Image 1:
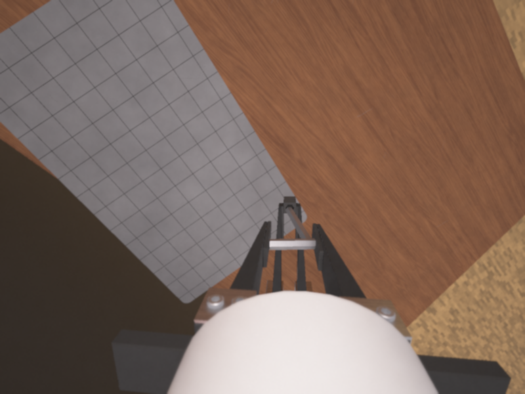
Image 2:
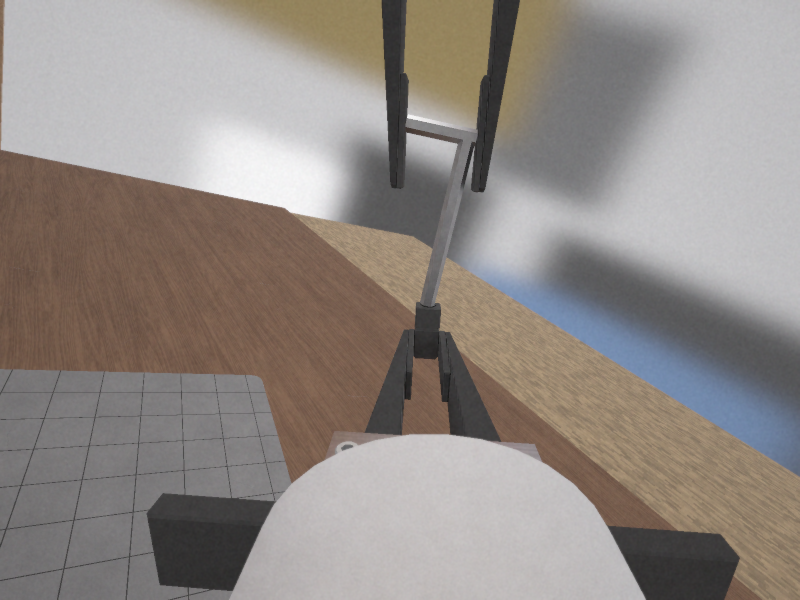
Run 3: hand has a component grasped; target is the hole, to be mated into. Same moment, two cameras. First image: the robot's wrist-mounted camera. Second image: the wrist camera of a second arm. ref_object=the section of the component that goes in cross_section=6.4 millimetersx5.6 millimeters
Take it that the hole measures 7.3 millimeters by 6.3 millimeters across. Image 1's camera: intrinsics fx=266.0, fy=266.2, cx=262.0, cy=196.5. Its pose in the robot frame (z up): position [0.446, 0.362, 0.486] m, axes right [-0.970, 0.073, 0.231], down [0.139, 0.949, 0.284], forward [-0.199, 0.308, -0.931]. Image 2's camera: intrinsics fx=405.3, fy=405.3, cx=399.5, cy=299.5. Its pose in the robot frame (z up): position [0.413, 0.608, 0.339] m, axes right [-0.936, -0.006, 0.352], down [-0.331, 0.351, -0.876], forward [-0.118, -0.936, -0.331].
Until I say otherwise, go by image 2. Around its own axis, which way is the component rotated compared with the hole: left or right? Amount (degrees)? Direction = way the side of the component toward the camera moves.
Hard to tell from this view: somewhere between 11 deg left and 20 deg right. A closer look or another angle would help.
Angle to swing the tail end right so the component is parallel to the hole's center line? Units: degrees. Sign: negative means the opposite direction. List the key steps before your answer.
Tip at [426, 304]
50 mm back along its center line: [455, 188]
If it were straight, that would be at [434, 185]
The difference has a component of 21.3 px right
At about 2.51 px/mm, that's 21.3 / 2.51 = 8.5 mm
Its tail end leans asin(8.5 / 50) = 10° that way, so its tip points left
=> -10
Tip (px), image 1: [289, 210]
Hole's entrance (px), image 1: [289, 208]
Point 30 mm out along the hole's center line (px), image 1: [290, 219]
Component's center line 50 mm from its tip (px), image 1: [302, 231]
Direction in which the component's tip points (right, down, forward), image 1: [-0.08, -0.24, 0.97]
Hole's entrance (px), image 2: [428, 305]
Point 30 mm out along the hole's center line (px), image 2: [432, 236]
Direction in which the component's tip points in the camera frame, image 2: [-0.21, 0.93, 0.29]
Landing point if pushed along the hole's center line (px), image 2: [426, 306]
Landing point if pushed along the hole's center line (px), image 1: [289, 210]
